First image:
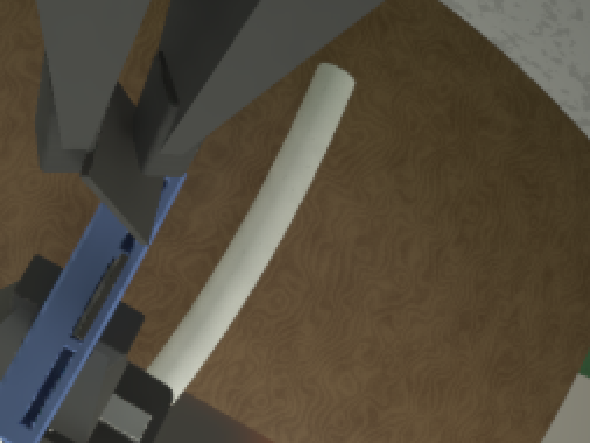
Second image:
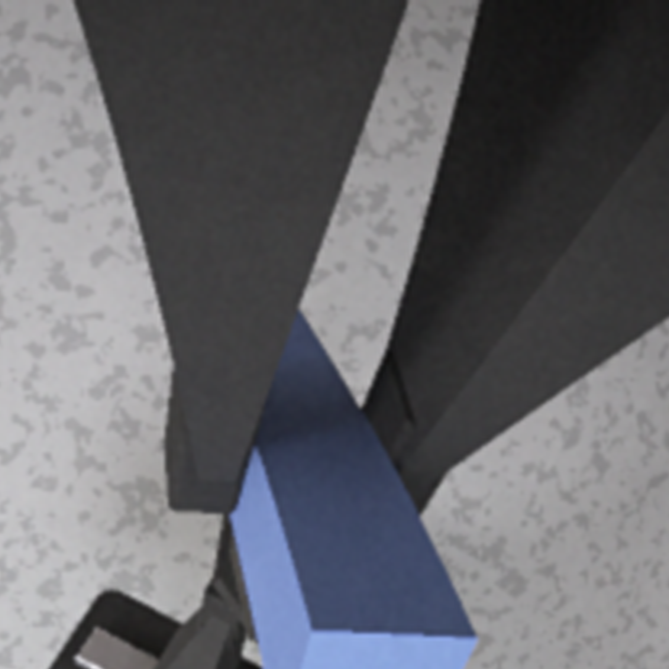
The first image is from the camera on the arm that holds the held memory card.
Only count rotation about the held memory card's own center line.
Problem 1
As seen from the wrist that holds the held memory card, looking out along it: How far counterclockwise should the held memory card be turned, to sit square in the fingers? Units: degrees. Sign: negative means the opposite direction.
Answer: 24
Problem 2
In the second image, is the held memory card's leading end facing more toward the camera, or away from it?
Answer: Toward
